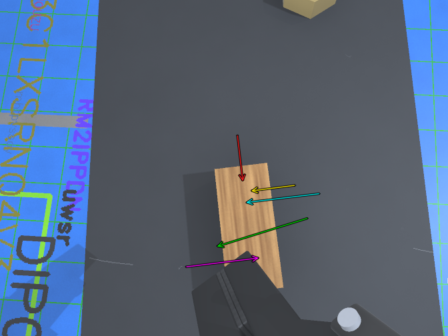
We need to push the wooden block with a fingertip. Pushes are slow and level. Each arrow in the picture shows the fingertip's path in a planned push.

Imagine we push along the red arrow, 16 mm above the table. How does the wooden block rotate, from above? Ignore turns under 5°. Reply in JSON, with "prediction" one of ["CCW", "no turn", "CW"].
{"prediction": "no turn"}
